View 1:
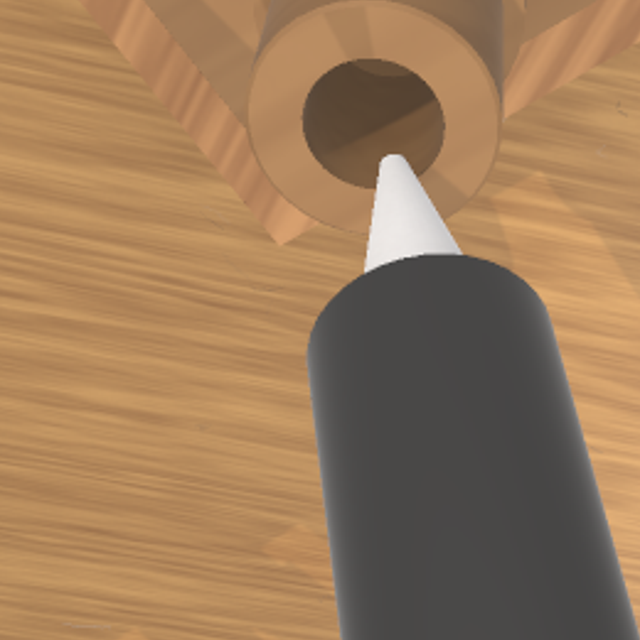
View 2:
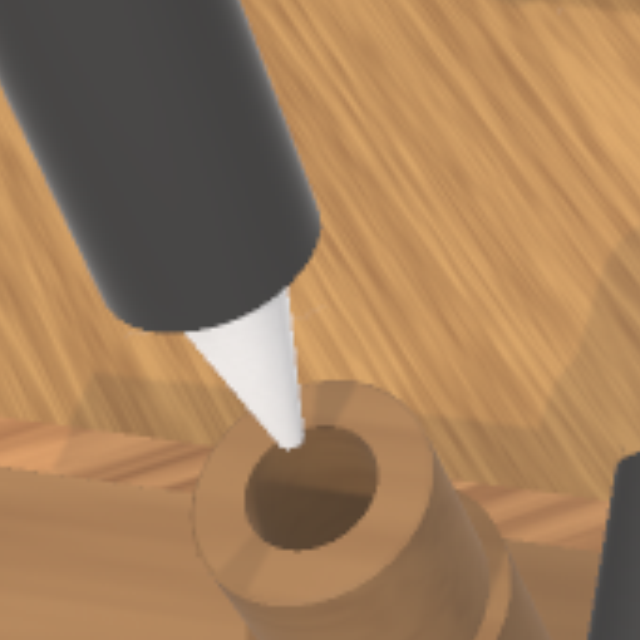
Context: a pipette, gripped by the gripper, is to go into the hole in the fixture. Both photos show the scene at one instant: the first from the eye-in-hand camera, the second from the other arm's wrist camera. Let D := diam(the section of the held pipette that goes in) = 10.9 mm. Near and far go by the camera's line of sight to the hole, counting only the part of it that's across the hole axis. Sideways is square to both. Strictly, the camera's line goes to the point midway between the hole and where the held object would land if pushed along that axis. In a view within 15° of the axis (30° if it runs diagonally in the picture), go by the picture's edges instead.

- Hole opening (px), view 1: (373, 125)
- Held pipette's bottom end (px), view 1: (393, 165)
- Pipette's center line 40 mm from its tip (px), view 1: (465, 520)
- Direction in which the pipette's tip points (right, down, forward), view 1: [-0.18, -0.72, 0.67]
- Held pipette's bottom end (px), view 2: (291, 438)
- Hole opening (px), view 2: (311, 486)
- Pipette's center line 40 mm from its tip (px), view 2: (144, 92)
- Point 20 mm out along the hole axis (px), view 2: (242, 372)
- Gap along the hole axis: 5 mm
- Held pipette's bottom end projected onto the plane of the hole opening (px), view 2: (307, 466)
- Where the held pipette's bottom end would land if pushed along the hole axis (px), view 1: (396, 137)

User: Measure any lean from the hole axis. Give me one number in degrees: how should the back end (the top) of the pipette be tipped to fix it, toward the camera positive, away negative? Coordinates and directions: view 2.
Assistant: +10.7°

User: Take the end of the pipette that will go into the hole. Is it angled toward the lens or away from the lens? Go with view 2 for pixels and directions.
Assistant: Toward the lens

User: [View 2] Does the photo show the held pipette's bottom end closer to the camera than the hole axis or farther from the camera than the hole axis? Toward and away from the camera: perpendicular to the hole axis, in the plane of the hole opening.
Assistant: Farther
